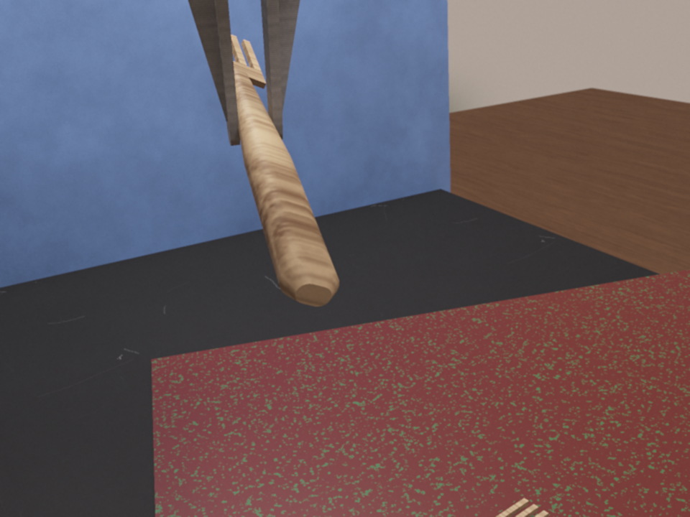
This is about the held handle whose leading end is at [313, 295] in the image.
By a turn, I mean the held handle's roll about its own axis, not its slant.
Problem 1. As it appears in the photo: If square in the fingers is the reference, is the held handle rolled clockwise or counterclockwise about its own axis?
Clockwise
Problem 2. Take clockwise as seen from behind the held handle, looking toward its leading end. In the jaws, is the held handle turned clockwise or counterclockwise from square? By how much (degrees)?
28° counterclockwise
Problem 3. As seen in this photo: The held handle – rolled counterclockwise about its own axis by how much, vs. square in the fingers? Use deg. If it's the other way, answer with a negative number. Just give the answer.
-28
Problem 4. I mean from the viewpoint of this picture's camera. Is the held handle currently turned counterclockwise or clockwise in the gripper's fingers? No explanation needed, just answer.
Clockwise
